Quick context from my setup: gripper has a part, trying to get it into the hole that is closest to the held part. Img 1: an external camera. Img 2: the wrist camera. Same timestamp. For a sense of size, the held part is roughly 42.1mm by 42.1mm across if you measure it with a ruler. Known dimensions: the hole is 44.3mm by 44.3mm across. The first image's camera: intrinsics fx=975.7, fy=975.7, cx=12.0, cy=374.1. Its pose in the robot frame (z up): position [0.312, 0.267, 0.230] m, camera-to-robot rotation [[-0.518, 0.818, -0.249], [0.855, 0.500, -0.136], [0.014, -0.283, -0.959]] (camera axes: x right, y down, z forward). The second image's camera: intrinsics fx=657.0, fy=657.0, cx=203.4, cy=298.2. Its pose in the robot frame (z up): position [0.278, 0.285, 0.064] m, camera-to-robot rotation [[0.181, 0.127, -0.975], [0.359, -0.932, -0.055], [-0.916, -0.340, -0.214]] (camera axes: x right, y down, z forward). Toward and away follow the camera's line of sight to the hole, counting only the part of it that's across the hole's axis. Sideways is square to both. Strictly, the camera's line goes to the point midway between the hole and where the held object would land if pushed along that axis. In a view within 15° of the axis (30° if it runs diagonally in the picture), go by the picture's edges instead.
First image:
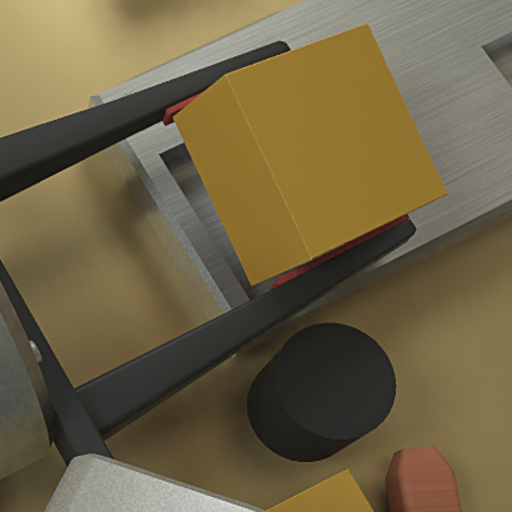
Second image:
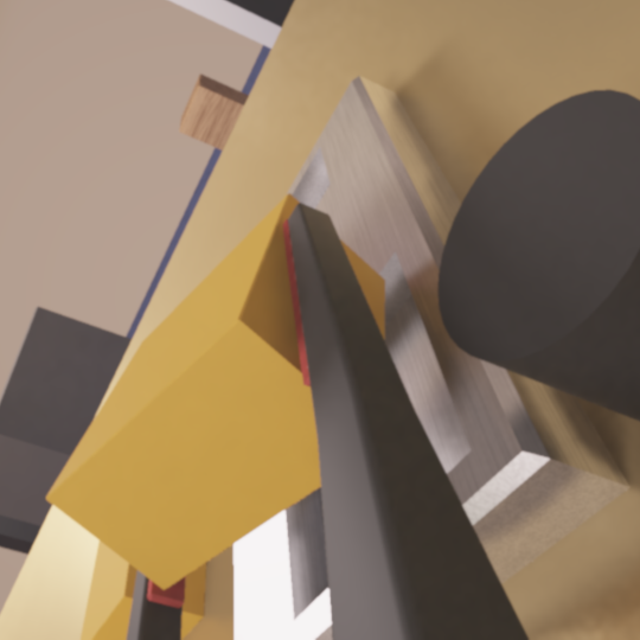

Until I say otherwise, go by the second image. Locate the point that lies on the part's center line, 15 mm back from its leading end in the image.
(211, 363)
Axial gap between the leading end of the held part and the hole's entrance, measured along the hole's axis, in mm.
12.1 mm
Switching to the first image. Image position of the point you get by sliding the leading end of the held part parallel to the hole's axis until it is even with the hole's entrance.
(265, 196)
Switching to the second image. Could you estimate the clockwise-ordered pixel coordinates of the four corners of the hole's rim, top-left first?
(395, 251), (471, 450), (293, 621), (277, 413)
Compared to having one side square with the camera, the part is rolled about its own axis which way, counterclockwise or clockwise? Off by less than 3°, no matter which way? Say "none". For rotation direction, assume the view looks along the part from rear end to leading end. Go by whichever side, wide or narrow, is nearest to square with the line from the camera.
Clockwise
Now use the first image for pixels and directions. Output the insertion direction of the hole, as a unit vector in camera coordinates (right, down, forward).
[-0.01, 0.28, 0.96]
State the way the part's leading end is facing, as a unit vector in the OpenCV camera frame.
[-0.35, 0.16, 0.92]
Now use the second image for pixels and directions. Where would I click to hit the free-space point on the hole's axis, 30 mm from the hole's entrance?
(178, 369)
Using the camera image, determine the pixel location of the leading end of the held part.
(283, 424)
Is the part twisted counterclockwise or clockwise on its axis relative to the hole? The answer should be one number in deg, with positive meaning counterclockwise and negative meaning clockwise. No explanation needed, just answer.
0
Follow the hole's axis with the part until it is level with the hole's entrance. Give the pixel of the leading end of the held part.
(351, 447)
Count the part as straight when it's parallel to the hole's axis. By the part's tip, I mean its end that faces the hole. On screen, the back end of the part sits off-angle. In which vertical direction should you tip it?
Down
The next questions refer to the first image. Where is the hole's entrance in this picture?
(280, 189)
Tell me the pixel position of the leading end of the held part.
(279, 172)
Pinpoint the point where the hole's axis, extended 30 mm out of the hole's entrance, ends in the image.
(319, 124)
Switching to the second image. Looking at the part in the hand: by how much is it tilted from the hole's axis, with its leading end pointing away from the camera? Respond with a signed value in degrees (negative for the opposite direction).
-1
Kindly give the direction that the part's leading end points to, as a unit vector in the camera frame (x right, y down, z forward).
[0.75, 0.64, 0.14]
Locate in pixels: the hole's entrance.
(347, 426)
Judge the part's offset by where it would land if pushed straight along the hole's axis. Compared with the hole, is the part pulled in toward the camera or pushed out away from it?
Pulled in
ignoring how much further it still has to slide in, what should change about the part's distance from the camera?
make it farther
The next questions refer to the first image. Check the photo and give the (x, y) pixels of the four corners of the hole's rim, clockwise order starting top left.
(158, 154), (308, 83), (405, 224), (251, 302)
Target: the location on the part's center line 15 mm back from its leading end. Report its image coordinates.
(320, 148)
